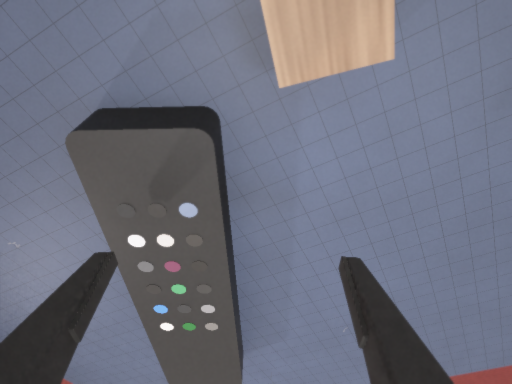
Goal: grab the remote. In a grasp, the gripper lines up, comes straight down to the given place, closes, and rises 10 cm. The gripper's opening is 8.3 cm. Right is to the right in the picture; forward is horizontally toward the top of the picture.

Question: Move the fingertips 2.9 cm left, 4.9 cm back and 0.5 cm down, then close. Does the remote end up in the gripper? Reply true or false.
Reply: false
